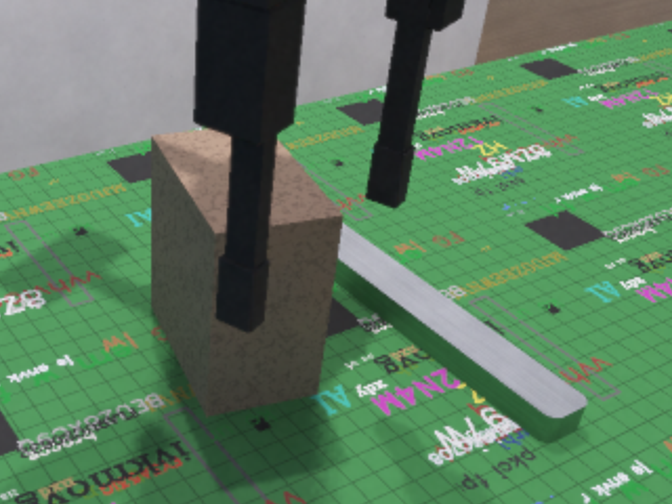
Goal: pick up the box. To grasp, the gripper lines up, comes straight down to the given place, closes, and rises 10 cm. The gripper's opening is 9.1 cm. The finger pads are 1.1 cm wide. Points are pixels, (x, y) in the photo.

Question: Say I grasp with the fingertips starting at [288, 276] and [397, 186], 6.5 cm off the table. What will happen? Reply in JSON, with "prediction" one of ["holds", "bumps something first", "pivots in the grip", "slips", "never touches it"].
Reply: {"prediction": "bumps something first"}
